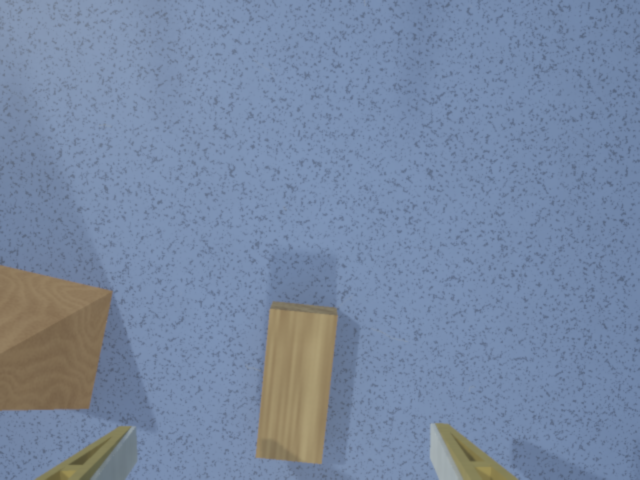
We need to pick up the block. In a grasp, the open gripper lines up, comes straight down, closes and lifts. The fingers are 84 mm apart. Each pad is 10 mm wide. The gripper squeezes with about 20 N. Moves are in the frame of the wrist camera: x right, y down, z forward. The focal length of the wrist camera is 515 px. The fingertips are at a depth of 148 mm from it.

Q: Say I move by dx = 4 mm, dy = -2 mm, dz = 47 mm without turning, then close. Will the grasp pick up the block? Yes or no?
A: No

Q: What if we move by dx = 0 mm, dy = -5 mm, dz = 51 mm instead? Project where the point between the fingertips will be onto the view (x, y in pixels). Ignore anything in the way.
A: (293, 377)

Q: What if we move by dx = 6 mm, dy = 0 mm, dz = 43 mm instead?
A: (307, 396)

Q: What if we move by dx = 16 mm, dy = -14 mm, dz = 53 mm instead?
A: (334, 351)

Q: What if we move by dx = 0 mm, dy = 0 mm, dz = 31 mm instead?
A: (290, 407)

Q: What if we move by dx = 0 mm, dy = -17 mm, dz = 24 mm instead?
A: (288, 363)

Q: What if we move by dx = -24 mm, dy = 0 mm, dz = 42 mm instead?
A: (226, 397)

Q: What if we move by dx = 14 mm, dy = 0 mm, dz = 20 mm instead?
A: (332, 418)
